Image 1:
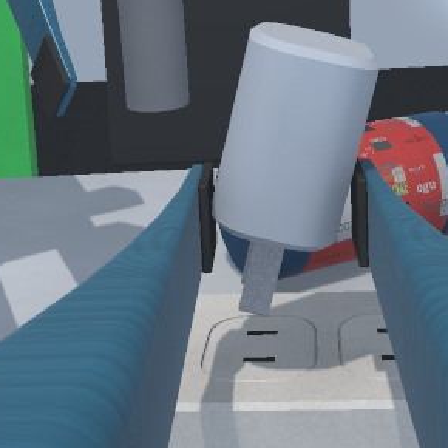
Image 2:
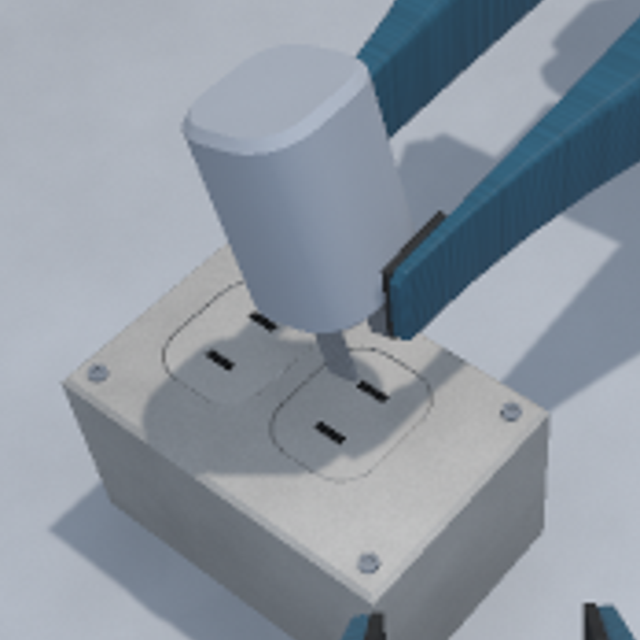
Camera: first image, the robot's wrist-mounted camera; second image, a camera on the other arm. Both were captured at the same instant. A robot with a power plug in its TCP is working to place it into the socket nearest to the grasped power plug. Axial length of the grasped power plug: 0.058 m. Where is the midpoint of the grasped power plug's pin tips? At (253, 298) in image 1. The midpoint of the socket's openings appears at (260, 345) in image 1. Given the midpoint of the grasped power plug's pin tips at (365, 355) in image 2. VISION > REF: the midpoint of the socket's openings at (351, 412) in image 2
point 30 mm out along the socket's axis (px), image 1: (255, 215)
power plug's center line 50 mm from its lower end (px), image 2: (286, 129)
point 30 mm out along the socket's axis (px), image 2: (337, 311)
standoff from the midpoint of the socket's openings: 13 mm
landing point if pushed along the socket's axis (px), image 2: (370, 397)
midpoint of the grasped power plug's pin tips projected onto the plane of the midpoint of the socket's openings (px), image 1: (256, 356)
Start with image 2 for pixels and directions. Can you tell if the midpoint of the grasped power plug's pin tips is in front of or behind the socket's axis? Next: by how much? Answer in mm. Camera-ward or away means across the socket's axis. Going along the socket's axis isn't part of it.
behind, 3 mm
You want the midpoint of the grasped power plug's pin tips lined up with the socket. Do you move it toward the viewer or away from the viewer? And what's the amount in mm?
toward, 3 mm
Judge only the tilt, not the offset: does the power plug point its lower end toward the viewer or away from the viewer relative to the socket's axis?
toward
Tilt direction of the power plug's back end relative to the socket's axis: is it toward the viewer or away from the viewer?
away
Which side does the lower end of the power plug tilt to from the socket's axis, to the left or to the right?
right
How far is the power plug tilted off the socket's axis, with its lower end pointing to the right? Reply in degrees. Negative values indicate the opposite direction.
10
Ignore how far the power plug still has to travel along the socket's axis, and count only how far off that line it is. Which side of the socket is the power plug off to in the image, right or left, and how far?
Right, 4 mm
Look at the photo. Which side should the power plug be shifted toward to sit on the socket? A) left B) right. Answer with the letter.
A
